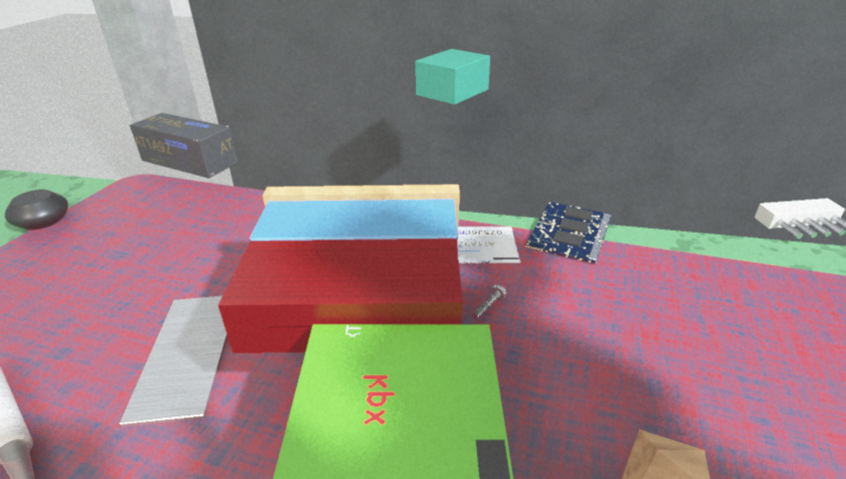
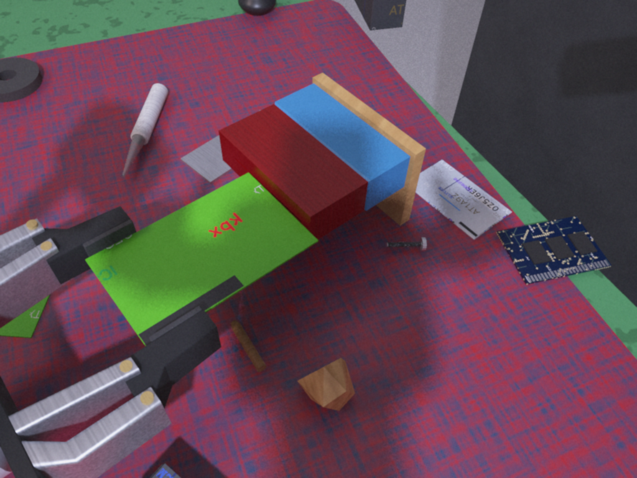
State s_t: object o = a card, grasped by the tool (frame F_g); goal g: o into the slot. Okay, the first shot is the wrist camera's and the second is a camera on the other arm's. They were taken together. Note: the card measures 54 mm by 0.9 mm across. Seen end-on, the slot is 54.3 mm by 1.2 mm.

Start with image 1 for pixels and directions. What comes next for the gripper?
Shift the card 0.0143 m left and 0.0041 m to the far side. Then push it straight in.
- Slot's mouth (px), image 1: (354, 326)
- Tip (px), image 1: (401, 325)
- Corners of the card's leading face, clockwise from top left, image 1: (317, 324), (484, 324), (484, 326), (318, 326)
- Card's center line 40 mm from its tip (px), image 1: (395, 439)
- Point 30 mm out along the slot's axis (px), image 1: (342, 405)
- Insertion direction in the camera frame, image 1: [0.00, -0.55, 0.83]
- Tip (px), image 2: (282, 205)
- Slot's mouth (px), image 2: (266, 188)
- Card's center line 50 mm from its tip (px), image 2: (190, 258)
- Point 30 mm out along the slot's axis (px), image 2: (214, 217)
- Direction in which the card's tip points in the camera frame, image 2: [0.77, -0.49, 0.41]
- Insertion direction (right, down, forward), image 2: [0.77, -0.49, 0.41]
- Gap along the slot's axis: 0.0018 m
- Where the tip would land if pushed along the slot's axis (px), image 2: (284, 203)
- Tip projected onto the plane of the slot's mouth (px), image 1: (401, 321)
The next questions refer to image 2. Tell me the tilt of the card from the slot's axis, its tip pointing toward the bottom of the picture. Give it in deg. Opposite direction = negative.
0
